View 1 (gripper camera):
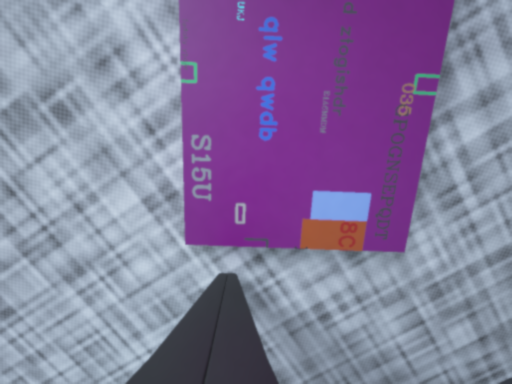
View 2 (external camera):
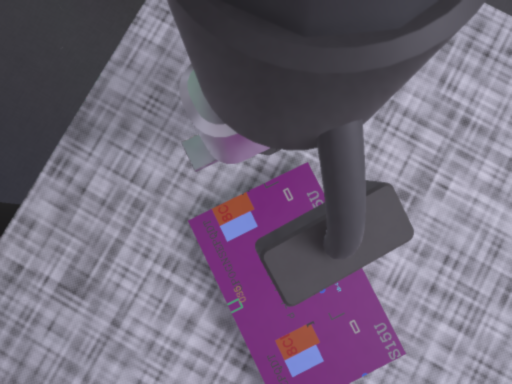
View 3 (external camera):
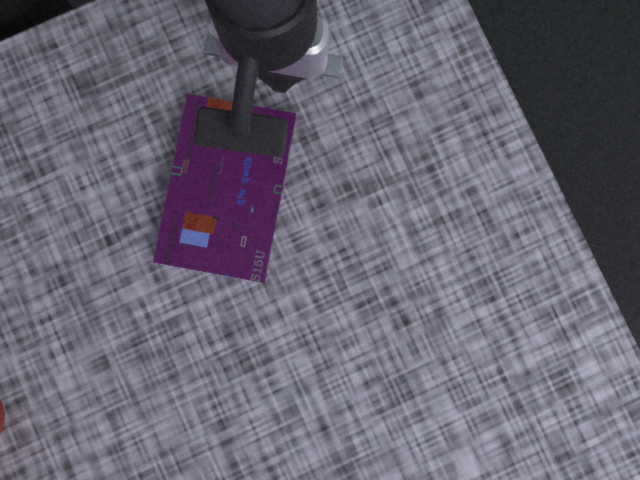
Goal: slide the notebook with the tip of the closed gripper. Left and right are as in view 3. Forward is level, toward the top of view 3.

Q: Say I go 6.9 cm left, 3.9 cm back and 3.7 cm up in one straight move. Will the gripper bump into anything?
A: No.
